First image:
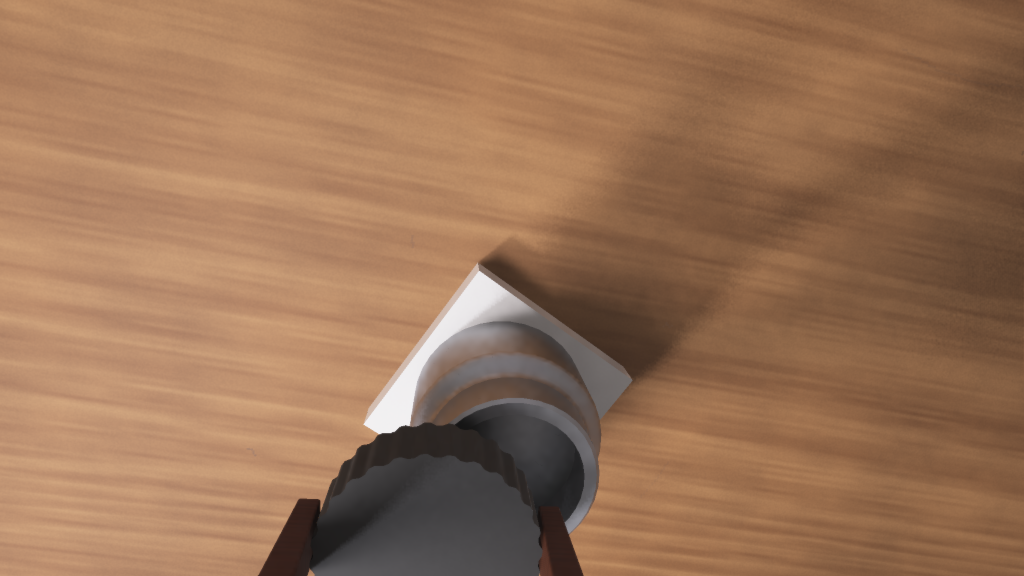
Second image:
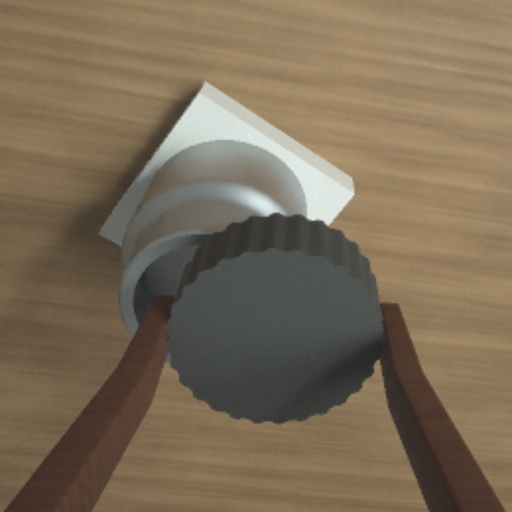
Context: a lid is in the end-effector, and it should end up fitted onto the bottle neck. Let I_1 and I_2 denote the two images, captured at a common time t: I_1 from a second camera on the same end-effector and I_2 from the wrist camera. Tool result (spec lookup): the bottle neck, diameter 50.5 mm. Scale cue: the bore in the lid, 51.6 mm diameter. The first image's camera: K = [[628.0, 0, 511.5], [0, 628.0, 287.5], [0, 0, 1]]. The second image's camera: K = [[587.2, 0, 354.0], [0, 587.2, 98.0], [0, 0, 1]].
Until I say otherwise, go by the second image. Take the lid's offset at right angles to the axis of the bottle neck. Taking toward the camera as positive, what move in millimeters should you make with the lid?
-10 mm

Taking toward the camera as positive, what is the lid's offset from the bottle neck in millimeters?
10 mm

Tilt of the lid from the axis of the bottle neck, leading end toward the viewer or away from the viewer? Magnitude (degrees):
toward, 1°

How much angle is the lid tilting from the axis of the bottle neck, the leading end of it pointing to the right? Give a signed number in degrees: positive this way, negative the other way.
0

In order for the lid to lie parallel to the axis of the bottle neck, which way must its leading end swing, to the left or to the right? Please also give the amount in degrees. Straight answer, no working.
0°

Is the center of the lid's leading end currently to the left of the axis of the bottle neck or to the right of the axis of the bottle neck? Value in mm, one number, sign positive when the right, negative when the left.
21

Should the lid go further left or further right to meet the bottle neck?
left
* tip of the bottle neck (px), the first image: [511, 482]
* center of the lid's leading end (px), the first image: [430, 518]
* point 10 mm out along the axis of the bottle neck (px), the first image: [515, 502]
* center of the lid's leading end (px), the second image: [279, 299]
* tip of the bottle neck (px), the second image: [204, 305]
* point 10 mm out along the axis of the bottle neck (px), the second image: [198, 328]
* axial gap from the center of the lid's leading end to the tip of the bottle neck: 6 mm
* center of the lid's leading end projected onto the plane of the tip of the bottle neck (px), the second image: [280, 285]
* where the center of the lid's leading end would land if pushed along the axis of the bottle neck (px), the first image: [431, 504]
